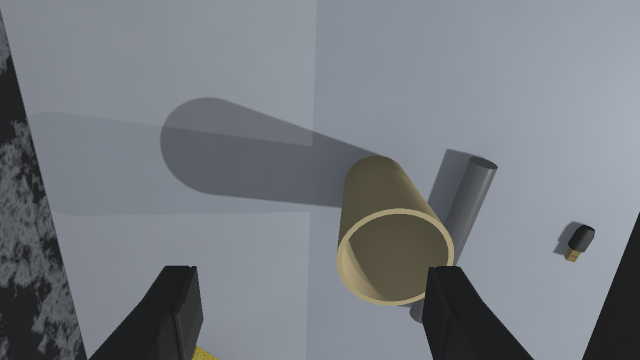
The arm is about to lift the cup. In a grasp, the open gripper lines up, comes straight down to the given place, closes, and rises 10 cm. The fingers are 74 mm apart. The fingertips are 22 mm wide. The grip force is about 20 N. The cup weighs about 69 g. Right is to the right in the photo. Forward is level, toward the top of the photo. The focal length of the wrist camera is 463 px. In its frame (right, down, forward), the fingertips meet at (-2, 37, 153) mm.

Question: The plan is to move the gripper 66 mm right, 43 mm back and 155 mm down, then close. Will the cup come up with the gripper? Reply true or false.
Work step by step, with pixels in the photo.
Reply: Open fingertips: (357, 191) and (467, 191)
Their height above the table: 66 mm
Way in: a finger hits the cup at (363, 219).
Answer: false
